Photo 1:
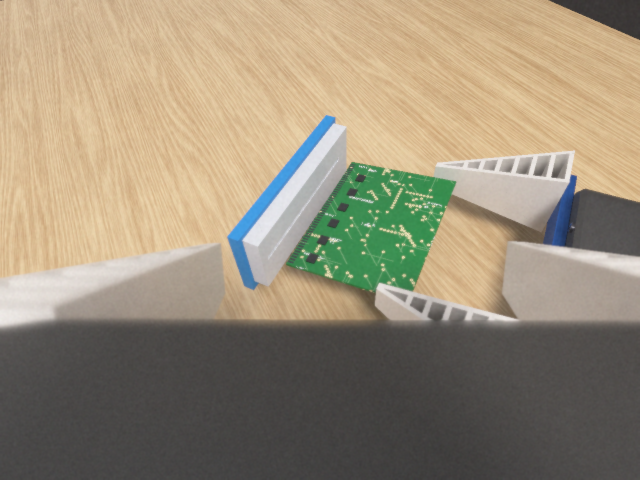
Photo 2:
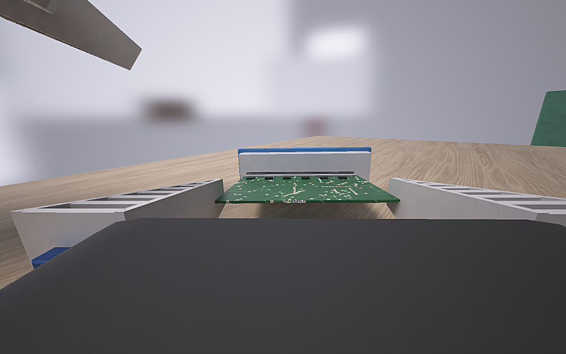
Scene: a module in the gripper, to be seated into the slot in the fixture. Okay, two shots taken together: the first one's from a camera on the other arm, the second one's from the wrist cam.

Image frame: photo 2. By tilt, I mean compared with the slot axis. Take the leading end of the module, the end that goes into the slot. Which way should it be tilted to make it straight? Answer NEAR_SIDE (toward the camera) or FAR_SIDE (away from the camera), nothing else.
NEAR_SIDE
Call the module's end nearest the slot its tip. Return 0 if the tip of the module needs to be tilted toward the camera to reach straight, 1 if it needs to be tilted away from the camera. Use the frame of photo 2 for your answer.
0
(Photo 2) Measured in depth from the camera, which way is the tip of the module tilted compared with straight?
Away from the camera
